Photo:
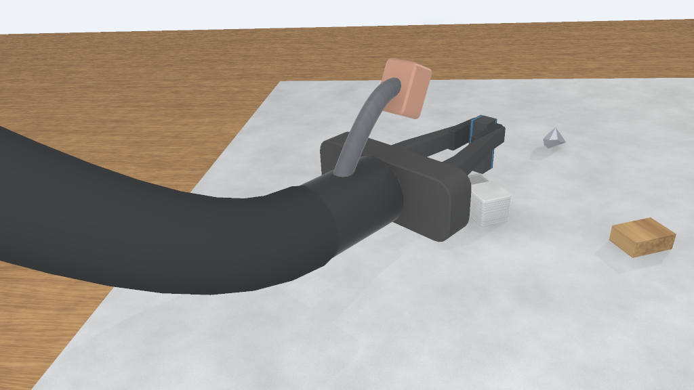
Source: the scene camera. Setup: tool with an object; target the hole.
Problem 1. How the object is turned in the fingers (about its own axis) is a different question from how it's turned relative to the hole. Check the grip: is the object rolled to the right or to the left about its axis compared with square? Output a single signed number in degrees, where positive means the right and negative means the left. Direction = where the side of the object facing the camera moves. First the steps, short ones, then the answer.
Across its tip, its midline runs from [472, 166] to [487, 171]
Square in the fingers, that would run from [472, 166] to [487, 171]
So it's rolled about 0°
Answer: 0
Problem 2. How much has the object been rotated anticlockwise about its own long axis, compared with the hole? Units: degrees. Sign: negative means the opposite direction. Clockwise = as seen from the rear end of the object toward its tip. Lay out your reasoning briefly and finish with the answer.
Across its tip, its midline runs from [472, 166] to [487, 171]
Matched to the hole, that would run from [475, 165] to [484, 172]
So it's rolled about 28° anticlockwise
Answer: 28
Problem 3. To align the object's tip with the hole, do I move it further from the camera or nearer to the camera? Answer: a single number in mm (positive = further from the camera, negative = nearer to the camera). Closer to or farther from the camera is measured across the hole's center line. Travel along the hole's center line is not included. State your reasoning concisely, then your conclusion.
Tip at [479, 168], hole at [475, 178]
Gap along the axis ≈ 7.5 mm
Pushed straight in, it lands at [479, 175]
Its miss has a component of 3.6 px further from the camera
Scale that way ≈ 0.45 px/mm
Offset = 3.6 / 0.45 = 8.0 mm
Answer: -8.0
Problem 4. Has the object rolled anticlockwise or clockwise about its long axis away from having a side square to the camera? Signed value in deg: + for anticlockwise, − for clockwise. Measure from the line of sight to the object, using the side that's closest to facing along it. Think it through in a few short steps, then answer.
Across its tip, its midline runs from [472, 166] to [487, 171]
Square to the camera, that would run from [470, 168] to [489, 169]
So it's rolled about 31° clockwise
Answer: -31
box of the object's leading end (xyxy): [466, 163, 492, 174]
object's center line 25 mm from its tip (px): [481, 145]
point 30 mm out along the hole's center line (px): [477, 150]
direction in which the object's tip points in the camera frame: [0.05, 0.88, 0.48]
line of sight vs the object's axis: 64°
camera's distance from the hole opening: 53.9 cm
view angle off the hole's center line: 63°
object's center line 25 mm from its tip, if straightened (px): [481, 145]
